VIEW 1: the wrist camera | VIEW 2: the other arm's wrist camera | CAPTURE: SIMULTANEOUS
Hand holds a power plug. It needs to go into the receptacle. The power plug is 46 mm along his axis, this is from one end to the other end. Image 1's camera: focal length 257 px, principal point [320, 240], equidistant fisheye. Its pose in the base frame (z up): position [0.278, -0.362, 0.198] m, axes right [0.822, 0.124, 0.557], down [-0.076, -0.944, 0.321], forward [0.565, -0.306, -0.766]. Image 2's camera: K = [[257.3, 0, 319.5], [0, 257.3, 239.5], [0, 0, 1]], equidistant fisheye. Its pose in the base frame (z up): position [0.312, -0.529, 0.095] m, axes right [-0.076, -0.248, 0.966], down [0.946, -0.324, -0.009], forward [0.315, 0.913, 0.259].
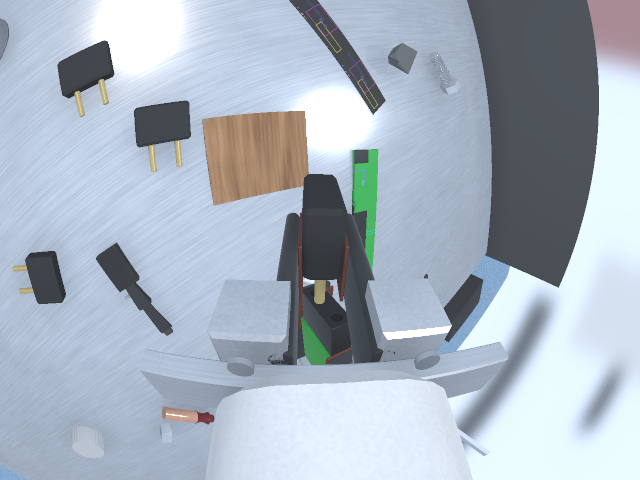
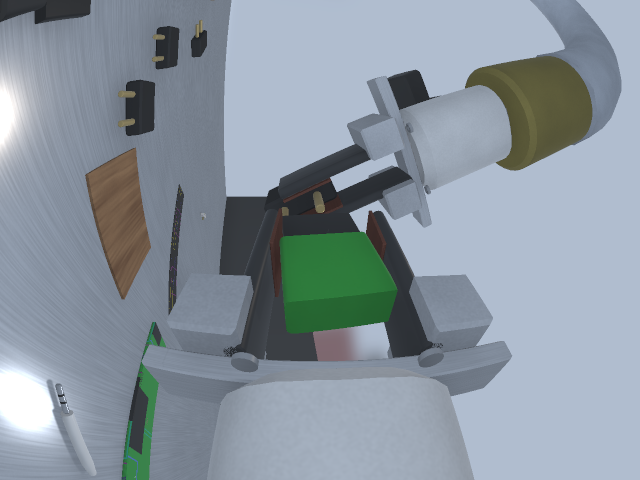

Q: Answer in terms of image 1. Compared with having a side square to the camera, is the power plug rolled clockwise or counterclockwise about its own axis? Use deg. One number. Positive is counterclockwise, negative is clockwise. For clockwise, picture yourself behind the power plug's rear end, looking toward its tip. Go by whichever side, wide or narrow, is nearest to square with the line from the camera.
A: +4
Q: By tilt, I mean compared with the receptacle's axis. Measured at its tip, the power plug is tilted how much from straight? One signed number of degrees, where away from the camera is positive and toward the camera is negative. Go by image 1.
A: +3°
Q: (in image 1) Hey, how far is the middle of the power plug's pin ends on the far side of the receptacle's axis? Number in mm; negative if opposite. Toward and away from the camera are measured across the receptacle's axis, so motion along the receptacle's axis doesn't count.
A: +4.8
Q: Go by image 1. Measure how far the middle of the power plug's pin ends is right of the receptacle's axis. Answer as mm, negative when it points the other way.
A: -3.0
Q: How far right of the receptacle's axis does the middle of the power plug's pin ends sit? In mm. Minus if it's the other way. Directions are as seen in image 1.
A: -3.0
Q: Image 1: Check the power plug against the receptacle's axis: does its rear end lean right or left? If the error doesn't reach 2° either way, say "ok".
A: Right
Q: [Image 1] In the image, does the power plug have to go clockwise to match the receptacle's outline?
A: No.
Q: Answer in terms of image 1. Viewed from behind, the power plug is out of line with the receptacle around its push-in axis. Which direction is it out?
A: Clockwise
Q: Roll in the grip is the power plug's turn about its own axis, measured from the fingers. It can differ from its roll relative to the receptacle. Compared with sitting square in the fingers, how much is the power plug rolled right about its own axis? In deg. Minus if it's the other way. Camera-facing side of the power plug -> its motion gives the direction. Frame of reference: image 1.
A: 0
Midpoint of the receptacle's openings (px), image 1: [325, 303]
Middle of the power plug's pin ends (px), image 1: [318, 286]
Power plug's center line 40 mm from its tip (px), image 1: [321, 202]
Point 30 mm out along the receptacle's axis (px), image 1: [324, 245]
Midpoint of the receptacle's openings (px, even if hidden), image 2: [315, 224]
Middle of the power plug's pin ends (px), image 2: [301, 217]
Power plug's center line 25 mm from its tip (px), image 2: [300, 198]
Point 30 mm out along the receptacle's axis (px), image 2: [307, 198]
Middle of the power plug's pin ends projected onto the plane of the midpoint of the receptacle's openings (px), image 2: [303, 224]
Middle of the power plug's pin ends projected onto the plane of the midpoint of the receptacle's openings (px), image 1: [318, 297]
